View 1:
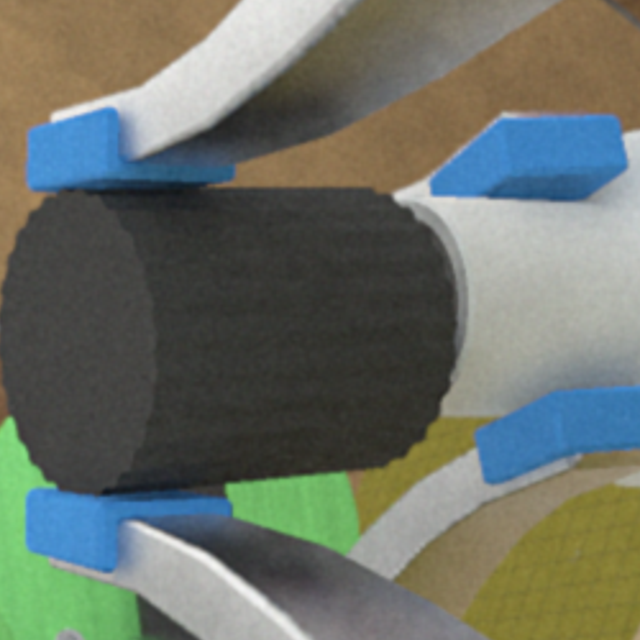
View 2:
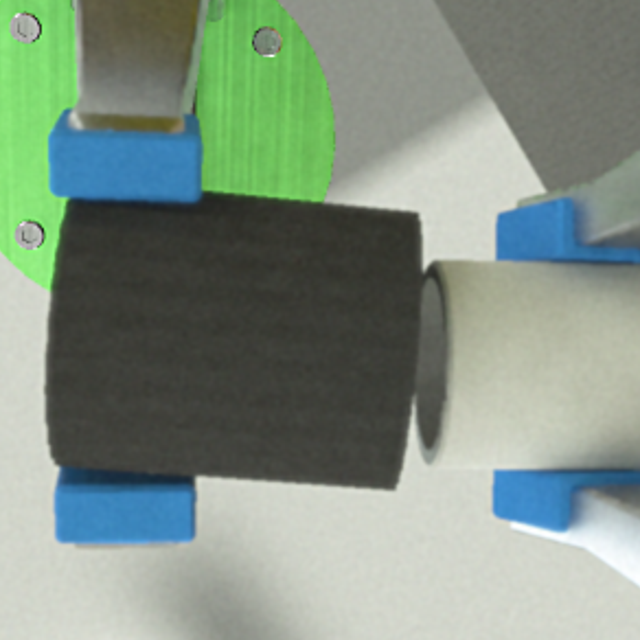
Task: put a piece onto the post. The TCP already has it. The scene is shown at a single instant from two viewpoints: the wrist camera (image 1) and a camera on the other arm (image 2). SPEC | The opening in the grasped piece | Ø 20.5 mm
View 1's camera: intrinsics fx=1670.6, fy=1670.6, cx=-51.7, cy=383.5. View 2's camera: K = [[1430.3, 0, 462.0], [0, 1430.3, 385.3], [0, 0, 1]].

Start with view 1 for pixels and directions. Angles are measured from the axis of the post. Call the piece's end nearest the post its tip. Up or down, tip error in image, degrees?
Up 3°
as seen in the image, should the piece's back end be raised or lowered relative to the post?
it should be raised.
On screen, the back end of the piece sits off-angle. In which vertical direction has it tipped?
Down
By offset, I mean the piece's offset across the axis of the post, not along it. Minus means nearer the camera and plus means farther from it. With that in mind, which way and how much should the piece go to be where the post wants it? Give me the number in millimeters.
-2.6 mm
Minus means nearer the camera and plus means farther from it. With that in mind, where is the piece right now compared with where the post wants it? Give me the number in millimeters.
+2.6 mm
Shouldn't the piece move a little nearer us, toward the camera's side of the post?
Yes
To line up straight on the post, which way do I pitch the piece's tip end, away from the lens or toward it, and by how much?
Toward the lens, 5°
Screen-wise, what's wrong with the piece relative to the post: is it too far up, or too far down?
It's too far down on the screen.
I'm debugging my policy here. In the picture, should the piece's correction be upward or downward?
Upward
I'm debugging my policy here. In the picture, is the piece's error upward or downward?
Downward
